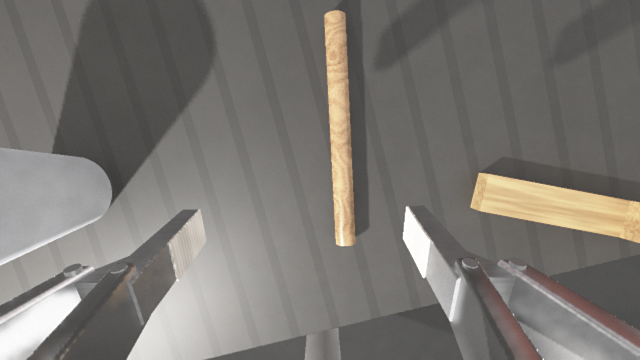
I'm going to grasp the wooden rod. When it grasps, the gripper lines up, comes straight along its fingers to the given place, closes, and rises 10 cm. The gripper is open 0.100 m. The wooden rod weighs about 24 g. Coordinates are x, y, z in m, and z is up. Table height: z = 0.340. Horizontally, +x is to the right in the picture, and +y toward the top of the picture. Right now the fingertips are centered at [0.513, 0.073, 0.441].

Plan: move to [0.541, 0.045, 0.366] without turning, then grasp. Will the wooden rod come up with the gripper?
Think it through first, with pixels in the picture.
Open fingertips: [281, 234] and [409, 232]
Their height above the table: 0.026 m
Way in: clear.
Between the pads: nothing. They close 0.008 m short of it.
Answer: No

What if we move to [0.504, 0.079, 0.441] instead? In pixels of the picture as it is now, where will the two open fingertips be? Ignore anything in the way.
[184, 213] and [386, 210]

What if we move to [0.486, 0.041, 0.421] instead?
[174, 269] and [345, 267]

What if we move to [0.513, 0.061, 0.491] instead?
[137, 302] and [451, 298]

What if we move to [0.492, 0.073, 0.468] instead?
[121, 243] and [371, 239]

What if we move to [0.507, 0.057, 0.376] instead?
[233, 222] and [368, 220]

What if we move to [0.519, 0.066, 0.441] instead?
[216, 239] and [416, 236]

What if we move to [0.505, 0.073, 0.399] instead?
[219, 208] and [372, 205]

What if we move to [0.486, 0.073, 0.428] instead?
[164, 219] and [346, 216]
